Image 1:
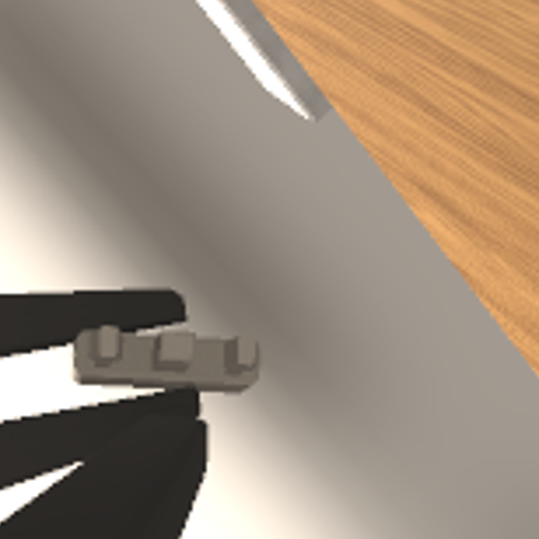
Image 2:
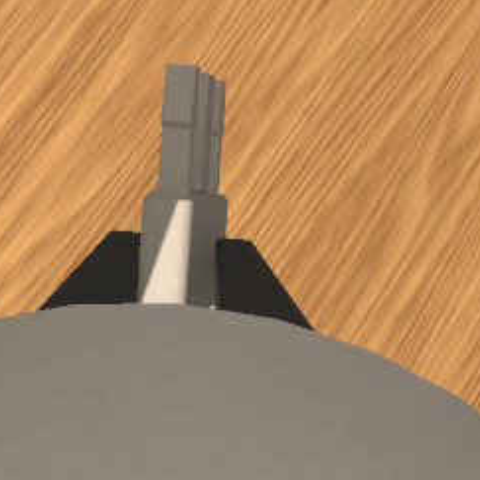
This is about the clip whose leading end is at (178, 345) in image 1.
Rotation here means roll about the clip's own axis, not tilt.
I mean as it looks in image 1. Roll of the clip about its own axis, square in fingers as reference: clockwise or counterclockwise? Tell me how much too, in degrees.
Clockwise, 13°

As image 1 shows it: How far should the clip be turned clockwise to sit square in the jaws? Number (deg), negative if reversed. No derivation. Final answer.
-13

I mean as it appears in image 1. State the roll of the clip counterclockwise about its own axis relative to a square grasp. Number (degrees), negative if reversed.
-13

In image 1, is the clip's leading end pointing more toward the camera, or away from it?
Toward
